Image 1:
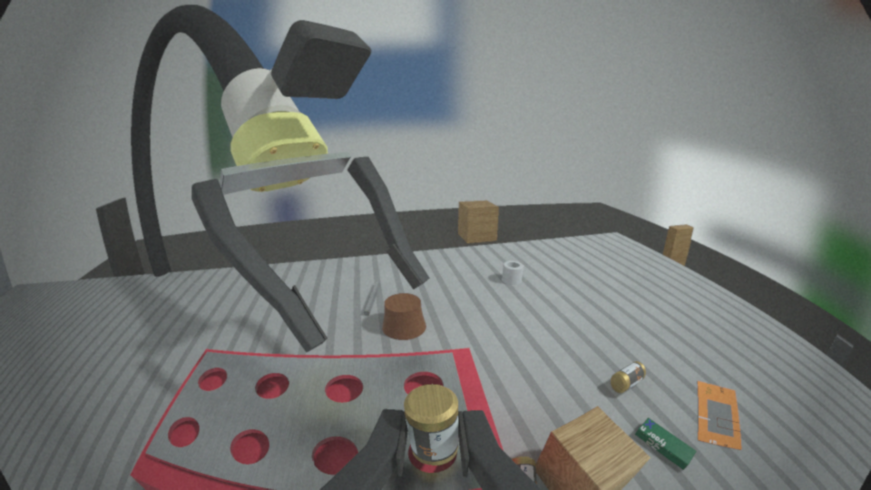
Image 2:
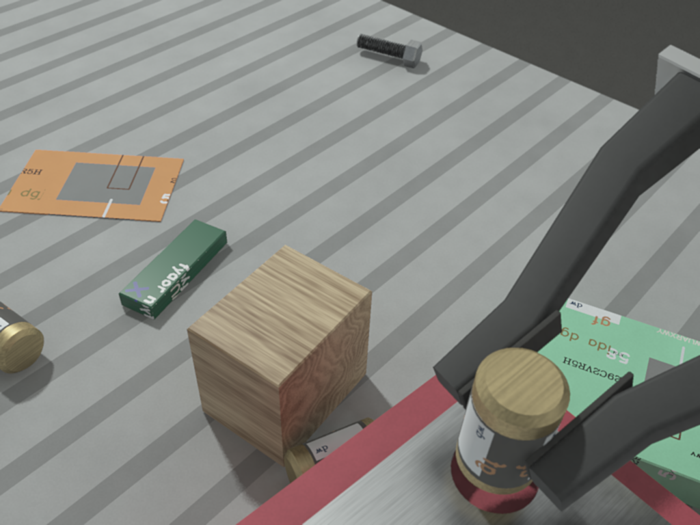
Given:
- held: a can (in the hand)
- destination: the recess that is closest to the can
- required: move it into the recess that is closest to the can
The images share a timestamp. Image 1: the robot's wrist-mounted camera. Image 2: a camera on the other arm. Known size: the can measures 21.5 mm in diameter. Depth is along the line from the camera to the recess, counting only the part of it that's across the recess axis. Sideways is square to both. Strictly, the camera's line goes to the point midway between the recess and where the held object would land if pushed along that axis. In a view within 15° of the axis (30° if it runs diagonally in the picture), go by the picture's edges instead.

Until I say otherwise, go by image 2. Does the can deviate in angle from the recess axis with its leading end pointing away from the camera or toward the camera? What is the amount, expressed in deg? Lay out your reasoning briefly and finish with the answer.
Leading end at (495, 459)
30 mm back along its center line: (518, 397)
If it were straight, that would be at (517, 392)
The difference has a component of 4.7 px toward the camera
At about 3.4 px/mm, that's 4.7 / 3.4 = 1.4 mm
Its back end leans asin(1.4 / 30) = 3° that way, so its leading end points away from the camera
=> away, 3 degrees
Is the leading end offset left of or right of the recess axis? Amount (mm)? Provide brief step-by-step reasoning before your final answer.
Leading end at (495, 459), recess at (495, 471)
Gap along the axis ≈ 4.3 mm
Pushed straight in, it lands at (492, 467)
Its miss has a component of 3.3 px left
Scale that way ≈ 3.9 px/mm
Offset = 3.3 / 3.9 = 0.8 mm
=> left, 0.8 mm
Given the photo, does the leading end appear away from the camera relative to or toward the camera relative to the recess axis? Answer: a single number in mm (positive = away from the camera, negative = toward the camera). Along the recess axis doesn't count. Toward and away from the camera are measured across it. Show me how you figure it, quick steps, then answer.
Image 2: leading end at (495, 459), recess at (495, 471)
Image 1: leading end at (435, 448), recess at (432, 452)
Let g be the gap along the axis, d the offset away from image 2's camera, and s the offset to the right in image 2
s ≈ -0.9 mm
In image 2 it looks 3.1 mm out along the axis: 0.53 g + 0.85 d = 3.1
In image 1 it looks 1.8 mm out along the axis: 0.51 g - 0.74 d - 0.44 s = 1.8
Solving: g = 4.2 mm, d = 1.0 mm
=> 1.0
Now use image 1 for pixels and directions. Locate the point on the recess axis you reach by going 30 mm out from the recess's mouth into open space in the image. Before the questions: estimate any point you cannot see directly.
(431, 417)
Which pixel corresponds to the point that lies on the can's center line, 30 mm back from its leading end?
(431, 410)
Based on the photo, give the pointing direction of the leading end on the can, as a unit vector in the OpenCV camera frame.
[0.05, 0.94, 0.33]
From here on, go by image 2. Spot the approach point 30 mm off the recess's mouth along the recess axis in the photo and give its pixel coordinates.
(516, 407)
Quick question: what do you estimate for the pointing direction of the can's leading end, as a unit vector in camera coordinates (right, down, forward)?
[-0.03, 0.68, 0.74]
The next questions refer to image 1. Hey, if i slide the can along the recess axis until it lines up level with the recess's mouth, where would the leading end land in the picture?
(435, 453)
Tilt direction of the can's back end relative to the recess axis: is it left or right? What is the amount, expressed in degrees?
left, 2 degrees
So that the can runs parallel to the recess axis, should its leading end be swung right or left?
left
